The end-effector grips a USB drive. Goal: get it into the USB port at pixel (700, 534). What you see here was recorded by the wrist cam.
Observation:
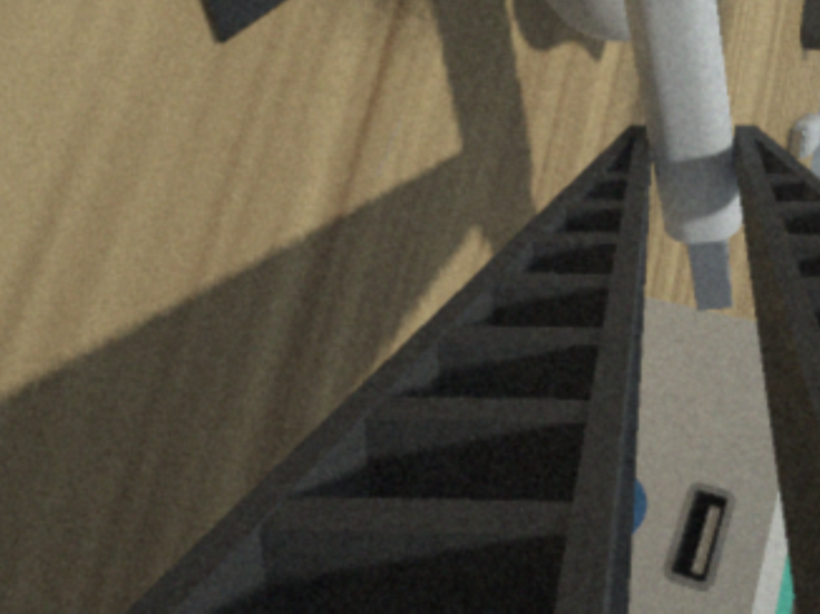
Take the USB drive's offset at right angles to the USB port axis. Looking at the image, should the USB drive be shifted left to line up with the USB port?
Yes
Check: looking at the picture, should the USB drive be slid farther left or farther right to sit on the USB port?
Farther left
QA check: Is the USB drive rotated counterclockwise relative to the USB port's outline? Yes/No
Yes
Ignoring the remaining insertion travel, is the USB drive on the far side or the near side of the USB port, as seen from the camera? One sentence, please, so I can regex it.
It is on the far side.
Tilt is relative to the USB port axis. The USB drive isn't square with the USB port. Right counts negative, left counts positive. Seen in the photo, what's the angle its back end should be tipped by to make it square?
-5.2°
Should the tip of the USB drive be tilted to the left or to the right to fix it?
The tip should be tilted to the left.
